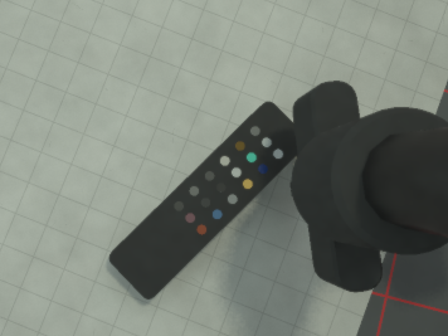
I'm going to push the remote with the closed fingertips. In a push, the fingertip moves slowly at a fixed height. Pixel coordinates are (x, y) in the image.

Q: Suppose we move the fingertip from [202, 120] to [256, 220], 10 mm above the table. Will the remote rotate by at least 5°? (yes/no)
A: yes
